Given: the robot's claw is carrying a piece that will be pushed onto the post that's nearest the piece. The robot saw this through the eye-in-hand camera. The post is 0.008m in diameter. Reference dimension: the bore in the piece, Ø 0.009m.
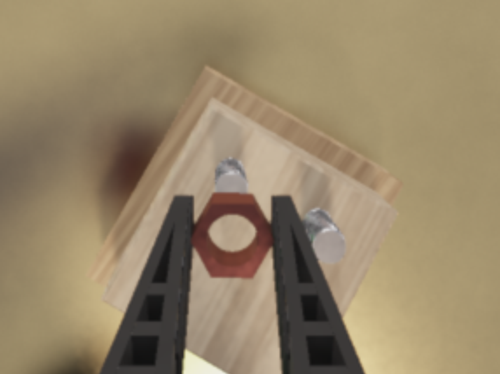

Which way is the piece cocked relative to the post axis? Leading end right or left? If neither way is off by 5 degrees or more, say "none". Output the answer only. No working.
none
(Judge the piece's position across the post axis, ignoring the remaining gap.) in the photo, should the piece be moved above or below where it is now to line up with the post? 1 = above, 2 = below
1
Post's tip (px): (231, 189)
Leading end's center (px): (232, 226)
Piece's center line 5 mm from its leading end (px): (232, 237)
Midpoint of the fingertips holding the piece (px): (232, 213)
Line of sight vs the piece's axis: 20 degrees
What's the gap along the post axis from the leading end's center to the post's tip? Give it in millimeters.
Hard to tell when looking along the axis: about 12 to 28 mm. A side view would help.
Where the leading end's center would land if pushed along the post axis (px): (229, 193)
